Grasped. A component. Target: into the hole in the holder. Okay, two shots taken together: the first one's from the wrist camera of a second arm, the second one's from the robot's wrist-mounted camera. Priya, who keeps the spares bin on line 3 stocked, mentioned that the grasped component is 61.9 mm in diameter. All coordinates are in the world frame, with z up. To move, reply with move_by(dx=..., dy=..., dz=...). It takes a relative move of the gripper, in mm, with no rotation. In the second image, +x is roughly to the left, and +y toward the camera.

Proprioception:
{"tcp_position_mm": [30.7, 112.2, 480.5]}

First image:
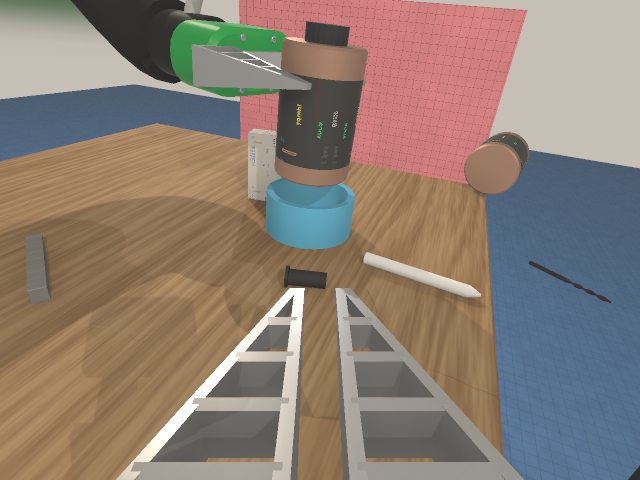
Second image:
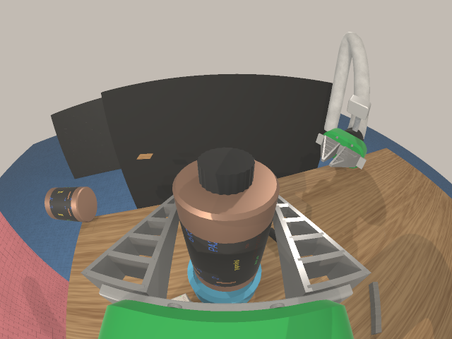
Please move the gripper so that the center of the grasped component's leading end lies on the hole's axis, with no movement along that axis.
move_by(dx=1.6, dy=-0.8, dz=0.0)
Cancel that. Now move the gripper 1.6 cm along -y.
move_by(dx=0.0, dy=-16.0, dz=0.0)
